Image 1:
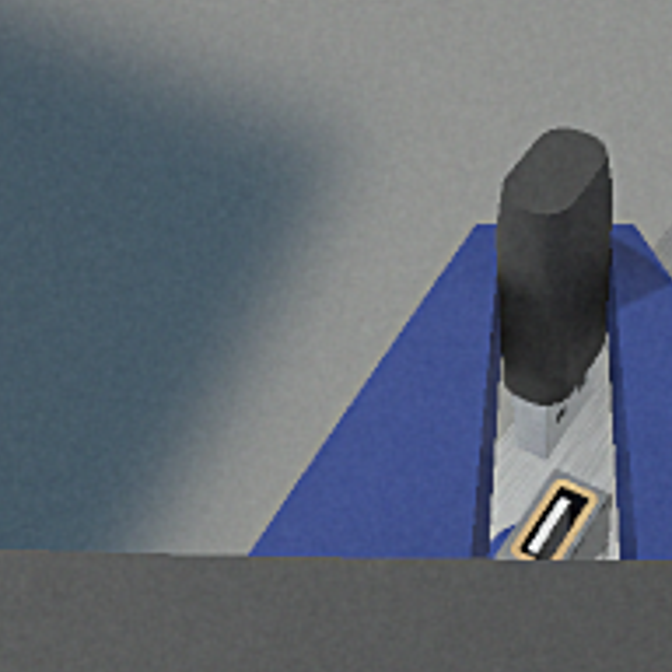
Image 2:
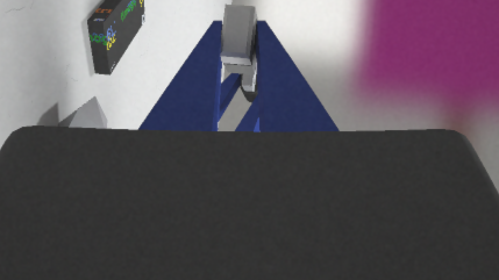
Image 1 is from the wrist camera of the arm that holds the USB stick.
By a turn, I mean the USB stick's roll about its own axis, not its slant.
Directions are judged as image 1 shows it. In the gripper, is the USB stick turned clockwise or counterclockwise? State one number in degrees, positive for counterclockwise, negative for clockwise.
-29
